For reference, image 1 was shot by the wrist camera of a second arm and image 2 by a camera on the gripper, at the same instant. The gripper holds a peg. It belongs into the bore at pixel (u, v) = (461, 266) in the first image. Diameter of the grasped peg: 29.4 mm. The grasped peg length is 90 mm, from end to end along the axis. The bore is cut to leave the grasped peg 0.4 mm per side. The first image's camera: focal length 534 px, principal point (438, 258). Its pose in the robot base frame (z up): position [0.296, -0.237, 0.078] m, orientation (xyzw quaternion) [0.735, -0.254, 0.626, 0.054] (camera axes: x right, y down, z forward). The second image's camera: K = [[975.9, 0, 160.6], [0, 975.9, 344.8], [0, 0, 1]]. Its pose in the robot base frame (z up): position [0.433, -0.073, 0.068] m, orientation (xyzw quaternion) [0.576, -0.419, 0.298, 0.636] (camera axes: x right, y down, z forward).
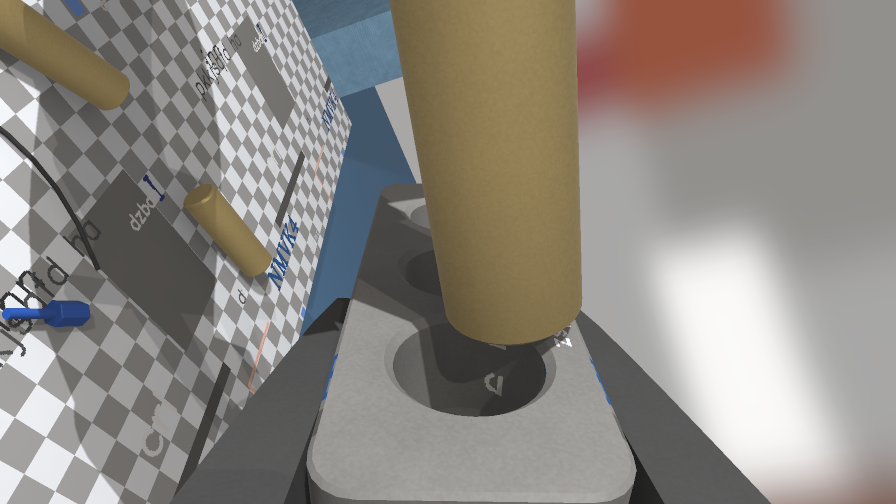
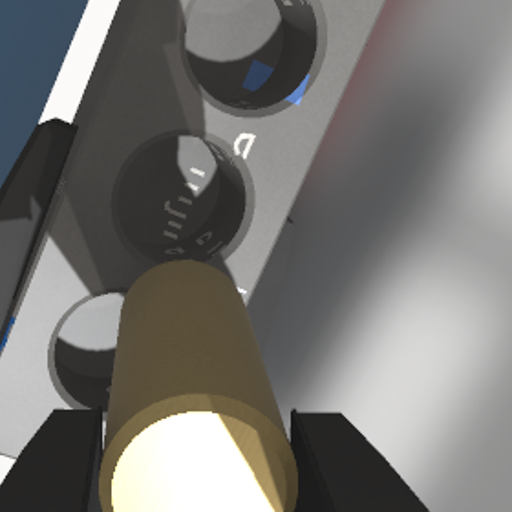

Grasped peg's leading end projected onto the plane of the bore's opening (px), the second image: (180, 316)
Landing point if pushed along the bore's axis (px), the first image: (511, 318)
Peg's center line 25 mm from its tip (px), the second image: (186, 353)
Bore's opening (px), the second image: (184, 204)
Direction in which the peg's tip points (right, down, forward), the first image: [0.15, 0.85, 0.50]
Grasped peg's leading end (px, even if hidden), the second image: (183, 319)
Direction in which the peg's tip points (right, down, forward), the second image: [0.00, -0.30, 0.95]
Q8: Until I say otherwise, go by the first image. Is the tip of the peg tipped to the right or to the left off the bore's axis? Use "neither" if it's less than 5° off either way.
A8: Right
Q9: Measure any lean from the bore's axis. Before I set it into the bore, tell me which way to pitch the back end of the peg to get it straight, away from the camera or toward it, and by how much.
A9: Away from the camera by 4.9°
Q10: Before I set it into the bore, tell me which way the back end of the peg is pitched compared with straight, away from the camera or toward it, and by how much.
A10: Toward the camera by 4.9°
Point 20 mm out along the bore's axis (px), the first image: (464, 193)
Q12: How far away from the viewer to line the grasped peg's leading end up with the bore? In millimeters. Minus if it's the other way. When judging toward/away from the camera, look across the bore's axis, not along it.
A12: 23.3
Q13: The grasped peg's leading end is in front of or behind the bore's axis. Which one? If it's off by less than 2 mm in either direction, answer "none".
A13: In front
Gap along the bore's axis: 2.7 mm
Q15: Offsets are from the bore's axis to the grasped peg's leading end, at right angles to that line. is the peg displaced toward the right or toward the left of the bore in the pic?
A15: toward the right
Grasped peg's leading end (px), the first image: (512, 307)
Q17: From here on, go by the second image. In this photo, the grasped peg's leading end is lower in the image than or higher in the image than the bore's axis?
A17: Lower
